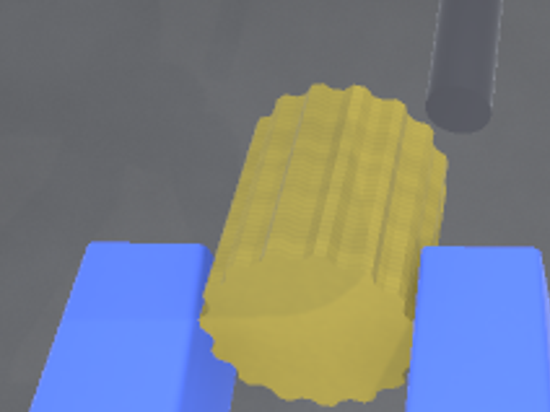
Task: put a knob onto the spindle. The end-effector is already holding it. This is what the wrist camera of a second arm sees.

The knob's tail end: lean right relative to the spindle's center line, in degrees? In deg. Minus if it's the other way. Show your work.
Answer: Leading end at (351, 164)
10 mm back along its center line: (332, 246)
If it were straight, that would be at (335, 260)
The difference has a component of 3.8 px left
At about 13.57 px/mm, that's 3.8 / 13.57 = 0.3 mm
Its tail end leans asin(0.3 / 10) = 2° that way, so its leading end points right
Answer: -2

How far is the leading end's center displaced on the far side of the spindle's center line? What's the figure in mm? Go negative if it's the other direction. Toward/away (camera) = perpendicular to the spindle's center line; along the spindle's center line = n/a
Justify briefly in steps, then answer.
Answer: Leading end at (351, 164), spindle at (458, 110)
Gap along the axis ≈ 8.6 mm
Pushed straight on, it lands at (364, 88)
Its miss has a component of 3.6 px to the near side
Scale that way ≈ 8.34 px/mm
Offset = 3.6 / 8.34 = 0.4 mm
Answer: -0.4

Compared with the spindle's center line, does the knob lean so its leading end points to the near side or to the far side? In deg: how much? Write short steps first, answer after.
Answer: Leading end at (351, 164)
10 mm back along its center line: (332, 246)
If it were straight, that would be at (335, 260)
The difference has a component of 12.4 px to the near side
At about 7.99 px/mm, that's 12.4 / 7.99 = 1.6 mm
Its tail end leans asin(1.6 / 10) = 9° that way, so its leading end points to the far side
Answer: far side, 9°

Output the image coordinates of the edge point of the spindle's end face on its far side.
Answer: (454, 132)

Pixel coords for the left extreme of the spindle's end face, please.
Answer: (425, 104)

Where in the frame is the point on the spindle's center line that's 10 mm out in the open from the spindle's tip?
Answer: (448, 198)
